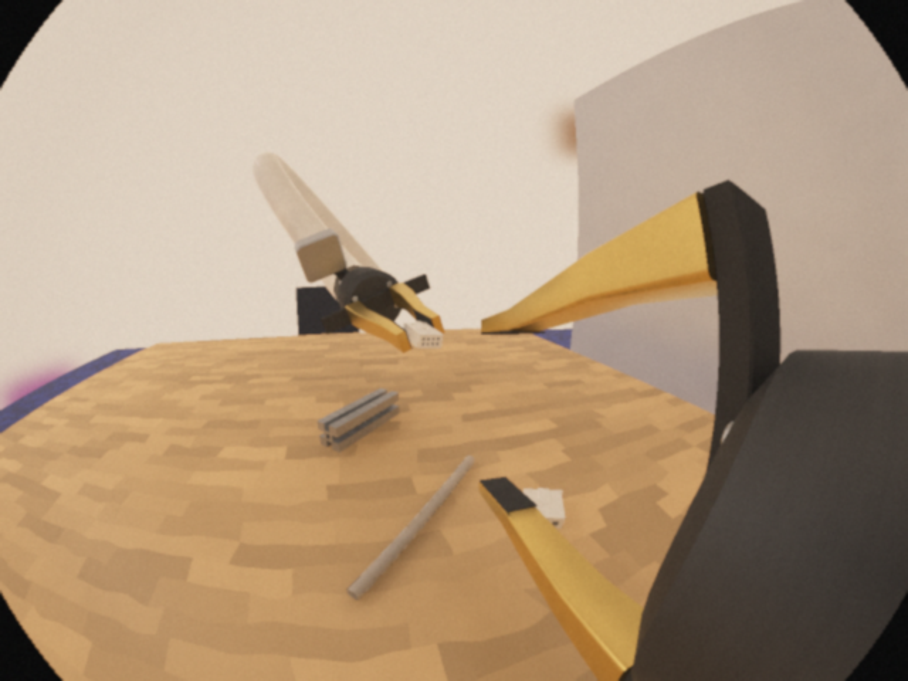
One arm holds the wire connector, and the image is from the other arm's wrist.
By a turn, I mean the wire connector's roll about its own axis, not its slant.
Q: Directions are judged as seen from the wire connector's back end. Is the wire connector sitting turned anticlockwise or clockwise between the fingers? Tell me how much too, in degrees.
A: Anticlockwise, 26°
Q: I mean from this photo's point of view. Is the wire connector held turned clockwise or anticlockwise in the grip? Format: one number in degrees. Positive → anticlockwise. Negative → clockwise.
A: -26
